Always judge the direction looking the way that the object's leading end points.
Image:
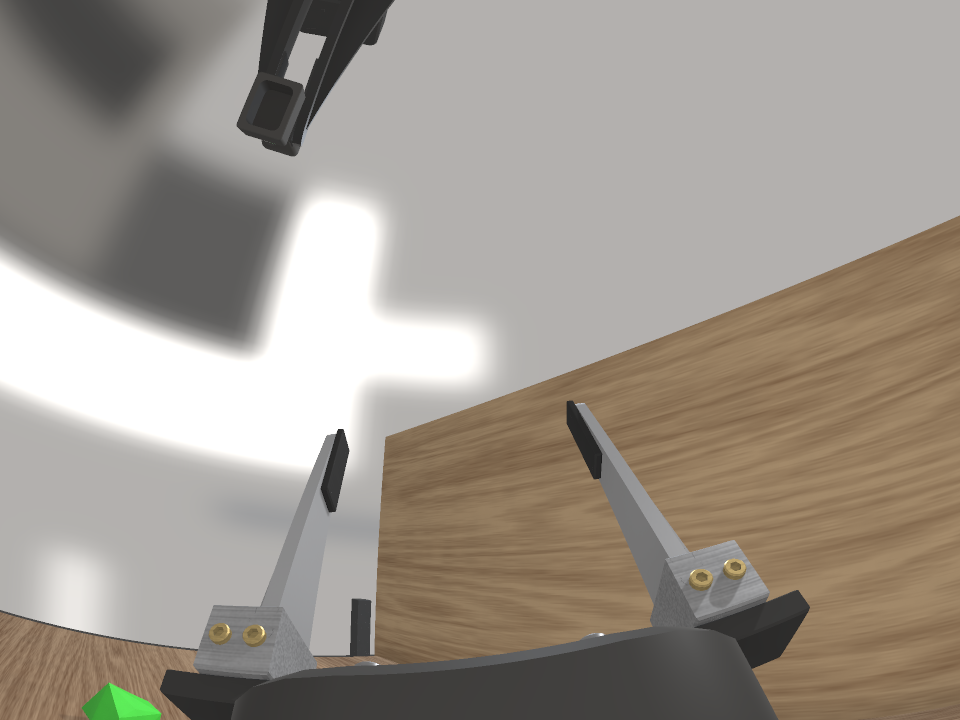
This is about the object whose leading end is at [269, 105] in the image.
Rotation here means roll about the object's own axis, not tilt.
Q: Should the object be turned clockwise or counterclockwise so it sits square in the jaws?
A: clockwise

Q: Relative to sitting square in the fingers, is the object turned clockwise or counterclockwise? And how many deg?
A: 5 deg counterclockwise
